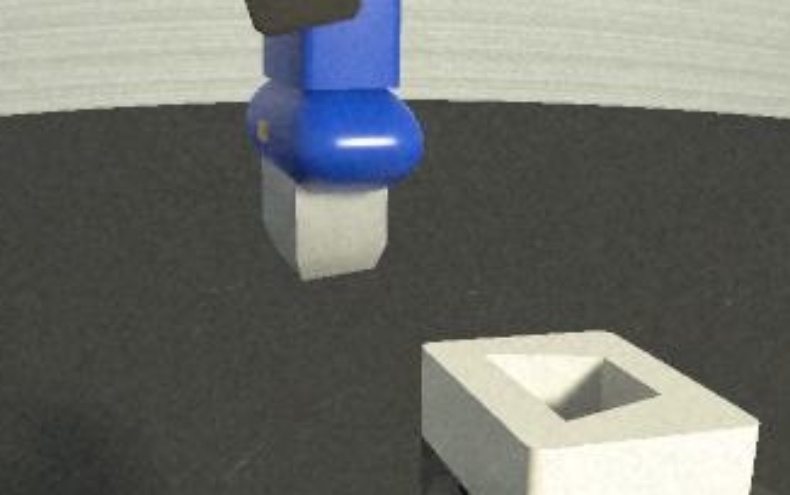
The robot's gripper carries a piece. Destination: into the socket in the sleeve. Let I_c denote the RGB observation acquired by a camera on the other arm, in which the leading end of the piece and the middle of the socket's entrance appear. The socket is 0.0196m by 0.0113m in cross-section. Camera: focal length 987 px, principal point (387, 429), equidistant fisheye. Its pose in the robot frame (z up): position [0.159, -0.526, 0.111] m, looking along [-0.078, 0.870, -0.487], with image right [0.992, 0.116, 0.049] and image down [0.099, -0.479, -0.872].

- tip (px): (325, 259)
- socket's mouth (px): (577, 379)
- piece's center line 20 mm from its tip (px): (325, 57)
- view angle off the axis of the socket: 72 deg
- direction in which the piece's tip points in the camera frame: [-0.02, 0.91, 0.41]
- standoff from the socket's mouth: 9 mm
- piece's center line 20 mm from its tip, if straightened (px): (322, 57)
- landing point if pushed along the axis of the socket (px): (326, 343)
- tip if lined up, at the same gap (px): (582, 286)
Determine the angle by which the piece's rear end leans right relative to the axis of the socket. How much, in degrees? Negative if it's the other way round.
+1
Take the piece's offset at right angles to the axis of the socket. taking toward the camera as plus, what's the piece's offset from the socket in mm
-10 mm
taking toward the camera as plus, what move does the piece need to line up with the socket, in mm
+10 mm
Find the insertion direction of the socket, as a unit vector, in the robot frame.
[0.07, -0.13, -0.99]
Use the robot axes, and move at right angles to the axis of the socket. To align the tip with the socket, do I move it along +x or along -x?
+x
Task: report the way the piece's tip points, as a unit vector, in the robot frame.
[0.04, -0.08, -1.00]
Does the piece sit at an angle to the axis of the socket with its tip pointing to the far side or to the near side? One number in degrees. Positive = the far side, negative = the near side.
+3
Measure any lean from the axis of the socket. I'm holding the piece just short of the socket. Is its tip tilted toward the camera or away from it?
Away from the camera.
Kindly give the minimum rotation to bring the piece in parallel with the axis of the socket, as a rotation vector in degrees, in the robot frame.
[-3, -1, 0]
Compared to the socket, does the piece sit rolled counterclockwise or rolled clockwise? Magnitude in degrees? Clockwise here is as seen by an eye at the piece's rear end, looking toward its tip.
counterclockwise, 2 deg
